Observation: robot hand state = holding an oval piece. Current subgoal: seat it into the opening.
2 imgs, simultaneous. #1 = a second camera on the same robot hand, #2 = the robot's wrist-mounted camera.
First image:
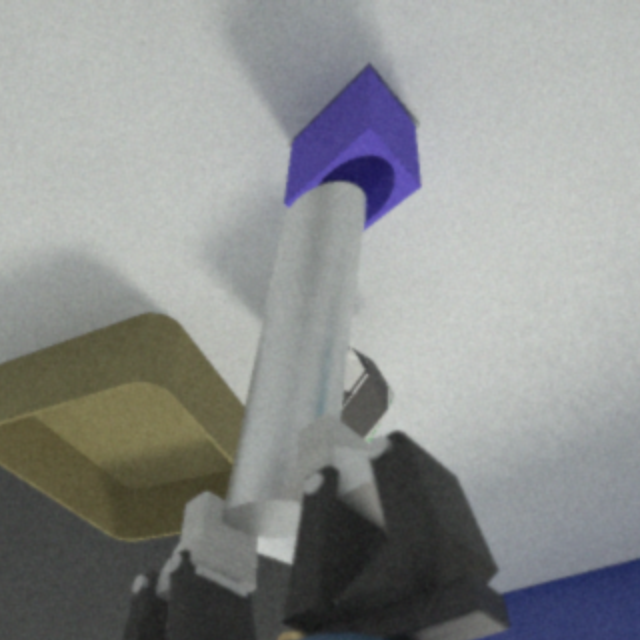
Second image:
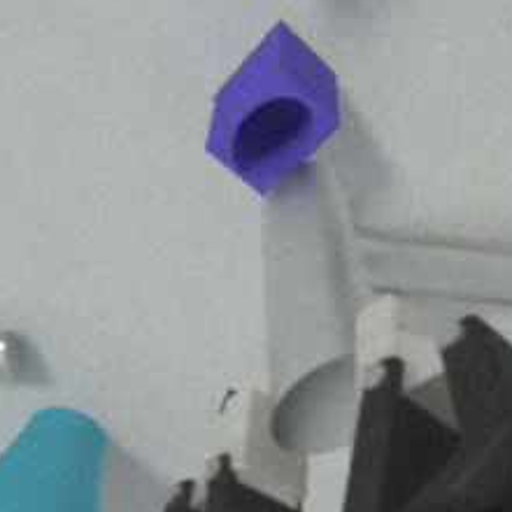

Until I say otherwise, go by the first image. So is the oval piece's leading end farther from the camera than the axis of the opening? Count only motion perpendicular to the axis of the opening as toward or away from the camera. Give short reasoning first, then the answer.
The first image: tip at (323, 217), opening at (350, 196)
The second image: tip at (299, 200), opening at (271, 138)
Let g be the gap along the axis, d the offset away from the first image's camera, and s the offset to the right in the first image
s ≈ -8.6 mm
In the first image it looks 5.5 mm out along the axis: 0.51 g + 0.86 d + 0.03 s = 5.5
In the second image it looks 17.9 mm out along the axis: 0.44 g - 0.89 d + 0.14 s = 17.9
Solving: g = 25.9 mm, d = -8.7 mm
Answer: No
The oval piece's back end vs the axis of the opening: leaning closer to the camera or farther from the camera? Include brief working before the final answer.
If it were straight, the oval piece would be seen about 33° from end-on
It's seen about 40° from end-on
Its back end leans 40 - 33 = 7° farther from the camera, so its tip points closer to the camera
Answer: Farther
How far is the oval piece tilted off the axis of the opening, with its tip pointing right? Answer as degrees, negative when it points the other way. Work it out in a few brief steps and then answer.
Tip at (323, 217)
50 mm back along its center line: (301, 345)
If it were straight, that would be at (315, 329)
The difference has a component of 14.4 px left
At about 3.76 px/mm, that's 14.4 / 3.76 = 3.8 mm
Its back end leans asin(3.8 / 50) = 4° that way, so its tip points right
Answer: 4
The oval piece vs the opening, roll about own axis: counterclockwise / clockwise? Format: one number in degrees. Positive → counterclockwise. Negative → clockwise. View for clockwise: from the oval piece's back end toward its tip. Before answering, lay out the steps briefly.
Across its tip, its midline runs from (301, 196) to (344, 237)
Matched to the opening, that would run from (301, 196) to (343, 237)
So it's rolled about 0°
Answer: 0
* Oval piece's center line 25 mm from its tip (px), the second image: (305, 235)
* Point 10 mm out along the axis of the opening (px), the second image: (270, 152)
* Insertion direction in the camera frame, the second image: [0.01, -0.69, 0.72]
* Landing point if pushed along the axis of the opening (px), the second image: (299, 160)
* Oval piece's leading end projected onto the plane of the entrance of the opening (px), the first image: (326, 171)
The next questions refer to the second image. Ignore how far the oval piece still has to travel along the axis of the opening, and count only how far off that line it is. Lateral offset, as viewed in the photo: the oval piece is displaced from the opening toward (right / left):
Right
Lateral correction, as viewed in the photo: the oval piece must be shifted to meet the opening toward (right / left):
Left
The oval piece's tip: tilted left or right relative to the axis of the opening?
Left
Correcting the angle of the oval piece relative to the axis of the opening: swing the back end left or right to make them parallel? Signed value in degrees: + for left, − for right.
4
